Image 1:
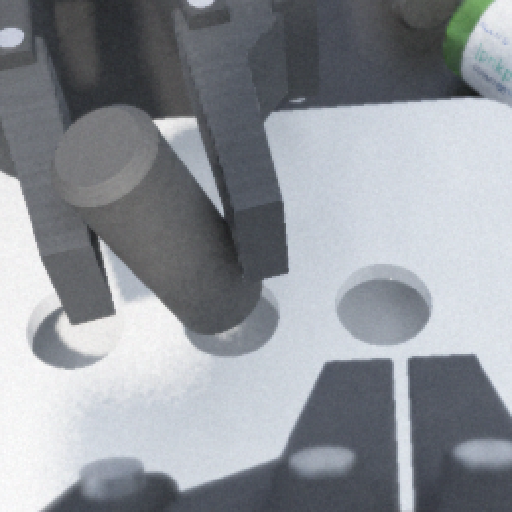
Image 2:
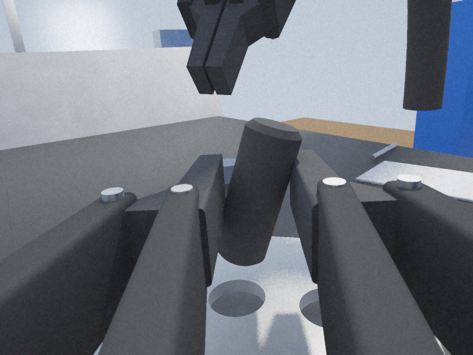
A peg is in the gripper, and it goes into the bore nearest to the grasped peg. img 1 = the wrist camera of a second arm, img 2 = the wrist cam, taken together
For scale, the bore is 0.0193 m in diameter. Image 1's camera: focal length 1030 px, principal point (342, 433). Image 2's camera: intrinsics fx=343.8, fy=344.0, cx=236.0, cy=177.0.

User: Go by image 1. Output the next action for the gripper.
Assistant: Tilt the peg's back end 17 deg right, pivoting on its leading end. Shift the peg 0.0009 m right and 0.0046 m away from the camera. Then slide it straight in.
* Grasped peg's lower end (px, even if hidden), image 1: (221, 296)
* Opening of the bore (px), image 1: (230, 315)
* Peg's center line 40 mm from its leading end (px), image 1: (114, 167)
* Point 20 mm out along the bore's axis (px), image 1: (218, 254)
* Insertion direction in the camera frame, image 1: [0.01, 0.44, 0.90]
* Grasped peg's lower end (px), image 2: (238, 254)
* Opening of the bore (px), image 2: (236, 296)
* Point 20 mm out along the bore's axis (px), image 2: (232, 244)
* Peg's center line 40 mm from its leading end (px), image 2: (270, 140)
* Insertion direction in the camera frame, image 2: [0.06, 0.95, 0.32]
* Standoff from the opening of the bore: 0.0136 m
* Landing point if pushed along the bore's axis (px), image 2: (240, 288)
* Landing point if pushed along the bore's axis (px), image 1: (229, 335)
